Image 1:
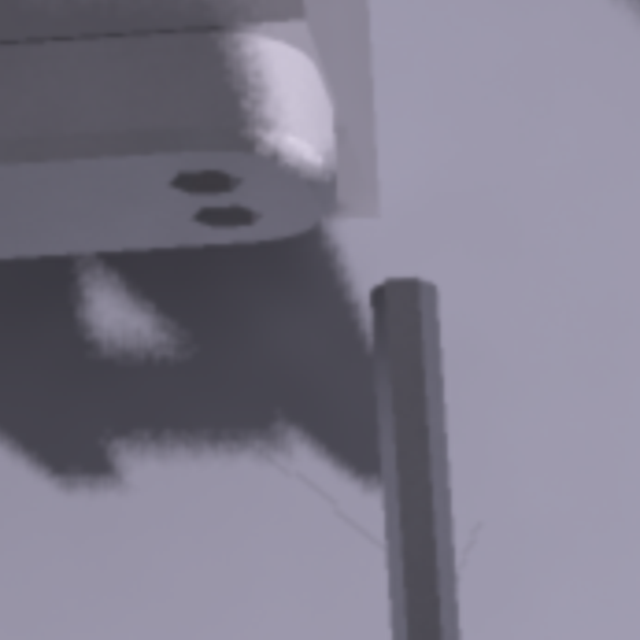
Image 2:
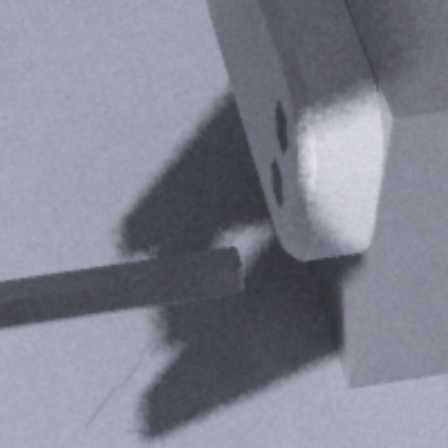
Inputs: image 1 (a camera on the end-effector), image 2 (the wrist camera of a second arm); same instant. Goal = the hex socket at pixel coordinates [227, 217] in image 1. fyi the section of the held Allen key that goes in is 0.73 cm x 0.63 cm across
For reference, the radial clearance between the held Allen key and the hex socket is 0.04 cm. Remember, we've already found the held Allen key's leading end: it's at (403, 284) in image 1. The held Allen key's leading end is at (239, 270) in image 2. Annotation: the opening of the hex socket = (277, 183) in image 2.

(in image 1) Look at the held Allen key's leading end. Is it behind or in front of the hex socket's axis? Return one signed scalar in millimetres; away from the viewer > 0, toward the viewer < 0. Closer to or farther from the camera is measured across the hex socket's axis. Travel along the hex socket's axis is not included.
-7.1
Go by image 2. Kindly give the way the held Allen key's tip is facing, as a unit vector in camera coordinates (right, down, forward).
[0.98, -0.16, 0.13]
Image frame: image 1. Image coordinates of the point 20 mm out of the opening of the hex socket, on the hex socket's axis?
(235, 393)
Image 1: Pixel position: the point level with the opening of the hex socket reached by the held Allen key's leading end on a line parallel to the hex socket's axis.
(398, 192)
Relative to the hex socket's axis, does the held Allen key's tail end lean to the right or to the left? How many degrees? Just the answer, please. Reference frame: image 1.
1 deg right
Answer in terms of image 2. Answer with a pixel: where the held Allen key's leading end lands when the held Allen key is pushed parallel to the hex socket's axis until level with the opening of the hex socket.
(310, 260)
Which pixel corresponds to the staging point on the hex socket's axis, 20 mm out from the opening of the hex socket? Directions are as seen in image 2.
(147, 201)
